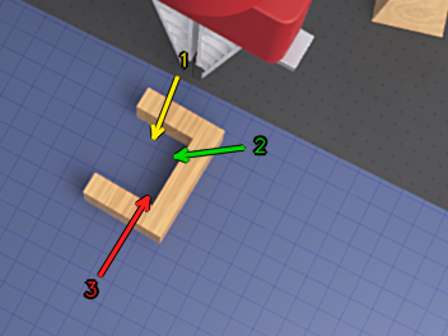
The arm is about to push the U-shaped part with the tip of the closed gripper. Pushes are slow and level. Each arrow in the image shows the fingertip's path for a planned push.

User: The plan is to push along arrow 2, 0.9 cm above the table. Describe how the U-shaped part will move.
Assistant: It slides, and turns counterclockwise by about 25° (seen from above).
